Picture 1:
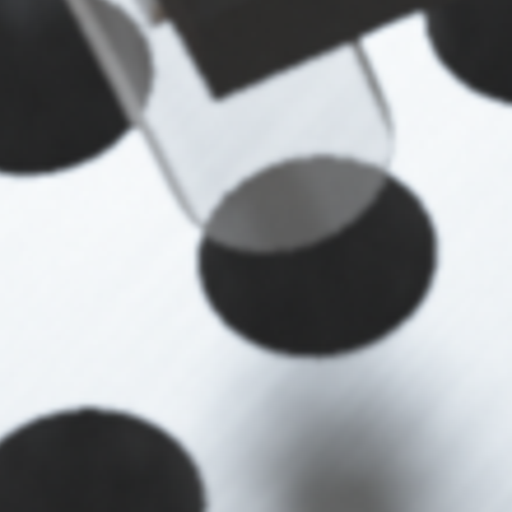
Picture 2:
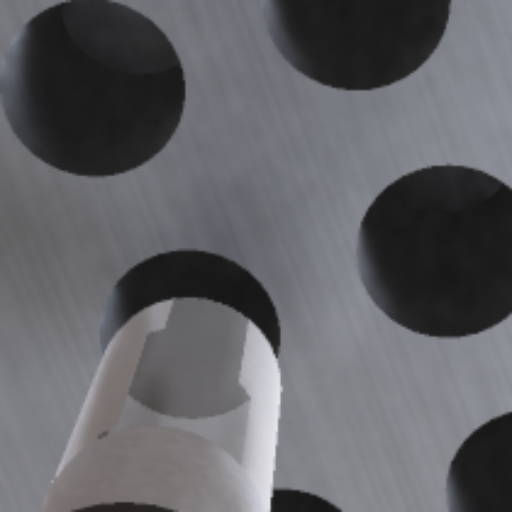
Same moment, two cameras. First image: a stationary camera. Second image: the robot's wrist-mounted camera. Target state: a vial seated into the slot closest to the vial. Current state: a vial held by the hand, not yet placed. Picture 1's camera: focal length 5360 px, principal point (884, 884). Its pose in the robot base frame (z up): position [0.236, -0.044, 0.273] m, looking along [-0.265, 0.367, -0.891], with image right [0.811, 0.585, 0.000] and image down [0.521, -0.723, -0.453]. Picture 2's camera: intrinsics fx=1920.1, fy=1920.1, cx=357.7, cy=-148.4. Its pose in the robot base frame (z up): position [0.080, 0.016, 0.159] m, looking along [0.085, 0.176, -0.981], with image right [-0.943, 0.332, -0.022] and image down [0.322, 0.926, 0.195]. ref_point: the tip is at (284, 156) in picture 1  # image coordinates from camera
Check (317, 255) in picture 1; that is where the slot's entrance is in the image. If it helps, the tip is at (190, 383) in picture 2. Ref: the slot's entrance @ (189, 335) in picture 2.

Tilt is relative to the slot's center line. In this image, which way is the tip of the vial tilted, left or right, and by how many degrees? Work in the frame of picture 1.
Right, 9 degrees
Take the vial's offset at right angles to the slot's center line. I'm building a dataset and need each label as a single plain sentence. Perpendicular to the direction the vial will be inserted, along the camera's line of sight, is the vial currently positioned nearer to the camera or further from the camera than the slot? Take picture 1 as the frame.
It is positioned further from the camera.
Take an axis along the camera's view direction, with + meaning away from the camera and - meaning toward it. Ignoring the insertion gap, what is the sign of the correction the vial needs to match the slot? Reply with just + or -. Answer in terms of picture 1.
-
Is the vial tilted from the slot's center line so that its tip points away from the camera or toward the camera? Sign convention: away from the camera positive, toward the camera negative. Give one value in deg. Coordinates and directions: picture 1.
+2
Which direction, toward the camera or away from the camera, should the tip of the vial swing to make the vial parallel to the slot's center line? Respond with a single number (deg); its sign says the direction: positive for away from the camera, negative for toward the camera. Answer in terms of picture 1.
-2
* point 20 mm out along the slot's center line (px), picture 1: (281, 38)
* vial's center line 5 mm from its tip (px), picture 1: (260, 107)
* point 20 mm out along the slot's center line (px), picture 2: (155, 473)
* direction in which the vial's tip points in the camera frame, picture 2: [-0.01, -0.04, 1.00]
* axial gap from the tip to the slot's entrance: 8.7 mm
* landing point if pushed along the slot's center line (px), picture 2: (203, 328)
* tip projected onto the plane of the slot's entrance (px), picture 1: (300, 248)
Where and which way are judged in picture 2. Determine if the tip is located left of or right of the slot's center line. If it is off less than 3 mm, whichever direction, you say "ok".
ok
